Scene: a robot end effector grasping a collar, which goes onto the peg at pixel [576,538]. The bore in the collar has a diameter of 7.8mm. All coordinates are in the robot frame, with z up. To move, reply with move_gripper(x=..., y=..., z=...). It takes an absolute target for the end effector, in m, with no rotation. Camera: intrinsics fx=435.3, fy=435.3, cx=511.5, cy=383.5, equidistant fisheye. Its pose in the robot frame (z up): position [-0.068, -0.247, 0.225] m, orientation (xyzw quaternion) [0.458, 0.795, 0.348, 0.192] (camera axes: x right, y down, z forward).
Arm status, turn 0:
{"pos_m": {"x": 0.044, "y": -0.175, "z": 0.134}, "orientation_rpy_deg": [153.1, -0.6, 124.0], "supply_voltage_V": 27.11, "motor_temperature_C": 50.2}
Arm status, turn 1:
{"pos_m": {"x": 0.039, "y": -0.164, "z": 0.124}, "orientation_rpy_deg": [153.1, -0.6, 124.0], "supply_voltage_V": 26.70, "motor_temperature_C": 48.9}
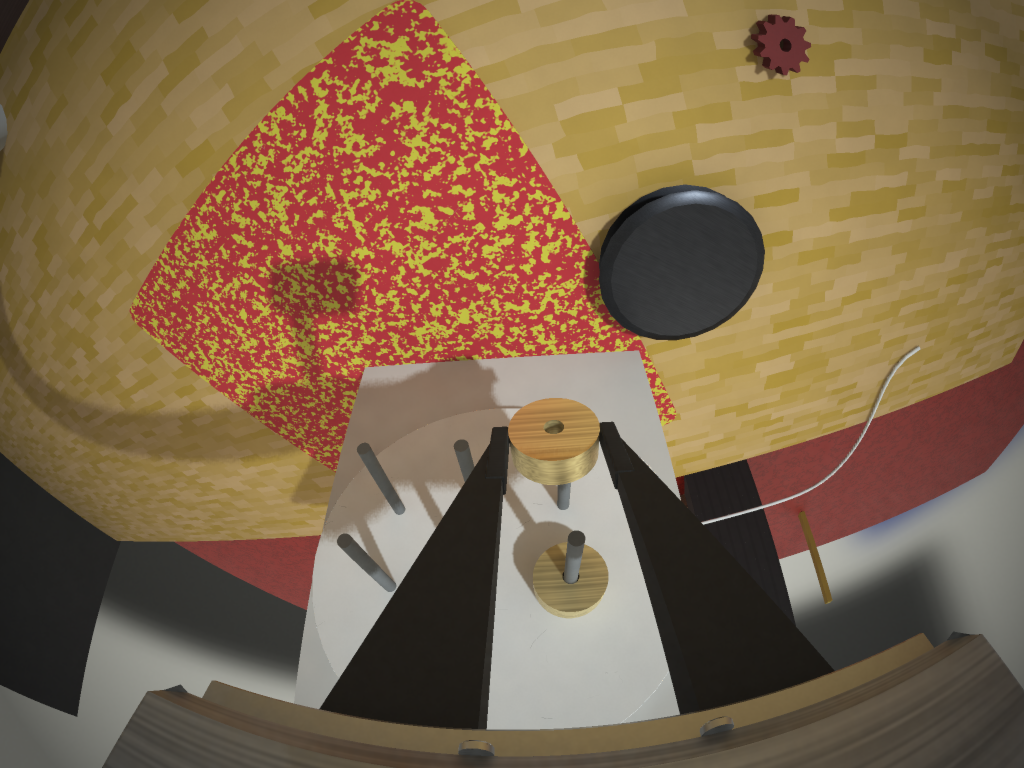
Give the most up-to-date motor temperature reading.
48.9 C
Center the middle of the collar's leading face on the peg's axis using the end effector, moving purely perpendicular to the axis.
move_gripper(x=0.036, y=-0.159, z=0.159)
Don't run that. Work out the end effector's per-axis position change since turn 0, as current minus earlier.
{"x": -0.005, "y": 0.011, "z": -0.010}
